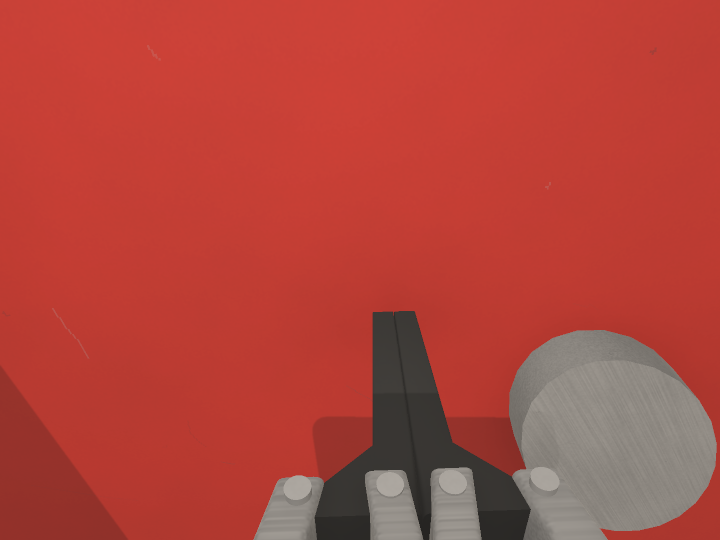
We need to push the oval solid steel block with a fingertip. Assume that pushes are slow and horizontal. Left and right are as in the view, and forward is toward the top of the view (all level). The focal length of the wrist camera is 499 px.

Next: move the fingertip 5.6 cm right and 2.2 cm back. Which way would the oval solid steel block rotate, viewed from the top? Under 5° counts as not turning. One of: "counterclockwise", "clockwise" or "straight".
clockwise
